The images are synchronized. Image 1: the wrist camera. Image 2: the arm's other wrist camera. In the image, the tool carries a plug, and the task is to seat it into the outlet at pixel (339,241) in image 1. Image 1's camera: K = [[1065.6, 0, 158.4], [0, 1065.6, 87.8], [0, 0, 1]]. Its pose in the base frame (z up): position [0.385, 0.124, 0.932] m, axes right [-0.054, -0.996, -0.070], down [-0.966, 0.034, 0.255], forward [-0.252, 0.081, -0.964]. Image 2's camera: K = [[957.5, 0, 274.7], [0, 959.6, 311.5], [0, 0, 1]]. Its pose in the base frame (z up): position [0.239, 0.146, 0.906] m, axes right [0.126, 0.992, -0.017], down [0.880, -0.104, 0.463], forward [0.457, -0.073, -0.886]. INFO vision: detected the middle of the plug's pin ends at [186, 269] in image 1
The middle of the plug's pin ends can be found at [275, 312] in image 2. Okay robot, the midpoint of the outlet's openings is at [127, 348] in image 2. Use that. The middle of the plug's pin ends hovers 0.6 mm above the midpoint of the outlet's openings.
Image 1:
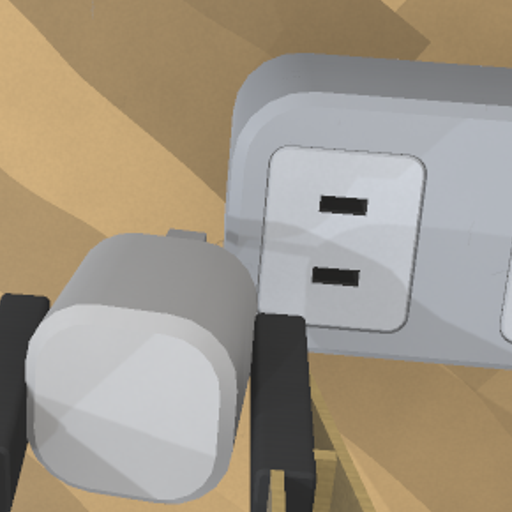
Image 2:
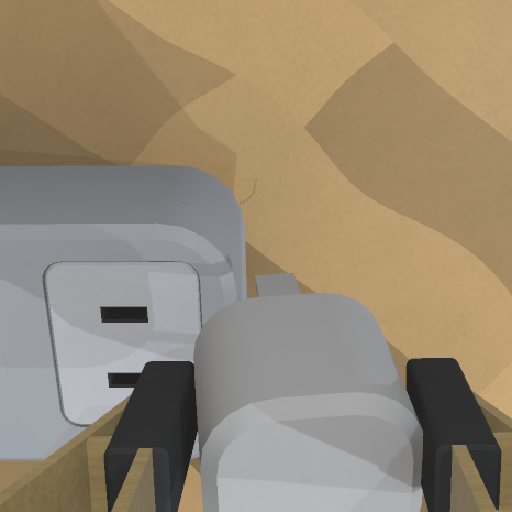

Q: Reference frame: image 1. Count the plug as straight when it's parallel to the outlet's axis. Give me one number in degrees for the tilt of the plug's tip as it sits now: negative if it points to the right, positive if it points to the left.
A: -7°
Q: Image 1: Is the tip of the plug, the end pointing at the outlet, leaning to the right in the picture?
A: Yes
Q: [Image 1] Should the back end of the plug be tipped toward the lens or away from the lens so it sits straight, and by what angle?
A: Away from the lens, 2°
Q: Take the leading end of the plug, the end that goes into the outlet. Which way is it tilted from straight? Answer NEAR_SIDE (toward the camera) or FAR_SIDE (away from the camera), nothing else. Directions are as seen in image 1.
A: FAR_SIDE
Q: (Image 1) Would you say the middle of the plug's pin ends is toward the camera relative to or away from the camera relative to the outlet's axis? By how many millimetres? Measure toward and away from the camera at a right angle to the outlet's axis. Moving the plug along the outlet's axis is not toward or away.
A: Away, 3.5 mm
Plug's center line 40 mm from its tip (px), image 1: [136, 387]
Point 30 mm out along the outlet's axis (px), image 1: [359, 327]
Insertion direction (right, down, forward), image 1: [0.07, -0.26, 0.96]
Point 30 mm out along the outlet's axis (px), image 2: [94, 454]
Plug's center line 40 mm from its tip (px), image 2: [308, 462]
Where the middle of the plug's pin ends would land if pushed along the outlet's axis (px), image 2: [275, 310]
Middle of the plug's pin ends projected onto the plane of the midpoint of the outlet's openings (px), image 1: [186, 267]
